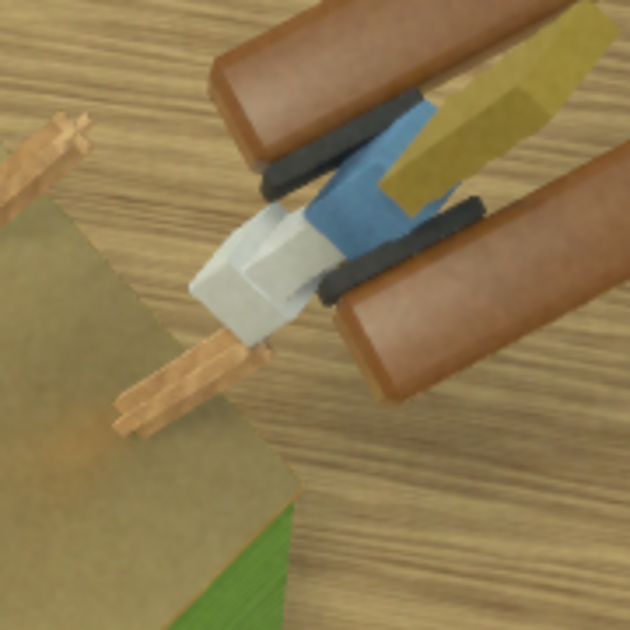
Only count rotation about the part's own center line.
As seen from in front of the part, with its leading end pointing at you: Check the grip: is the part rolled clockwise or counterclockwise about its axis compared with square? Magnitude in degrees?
21.1° clockwise
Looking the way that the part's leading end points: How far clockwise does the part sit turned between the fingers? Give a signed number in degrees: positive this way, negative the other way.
-21.1
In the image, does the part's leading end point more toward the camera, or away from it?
away
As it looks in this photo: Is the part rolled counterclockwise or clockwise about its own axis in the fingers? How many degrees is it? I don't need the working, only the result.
21.1° counterclockwise
